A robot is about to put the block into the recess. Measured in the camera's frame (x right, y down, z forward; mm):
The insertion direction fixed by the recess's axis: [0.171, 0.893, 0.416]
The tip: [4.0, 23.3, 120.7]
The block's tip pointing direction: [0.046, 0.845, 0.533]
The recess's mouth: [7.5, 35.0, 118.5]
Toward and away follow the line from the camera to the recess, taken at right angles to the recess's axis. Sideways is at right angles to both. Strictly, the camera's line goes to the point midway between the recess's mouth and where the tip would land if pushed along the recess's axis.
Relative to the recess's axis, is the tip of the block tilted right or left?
Left
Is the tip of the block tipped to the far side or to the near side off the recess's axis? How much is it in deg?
8° to the far side
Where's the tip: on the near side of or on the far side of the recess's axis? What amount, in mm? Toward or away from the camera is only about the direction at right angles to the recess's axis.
7 mm to the far side
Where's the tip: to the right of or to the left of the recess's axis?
Left
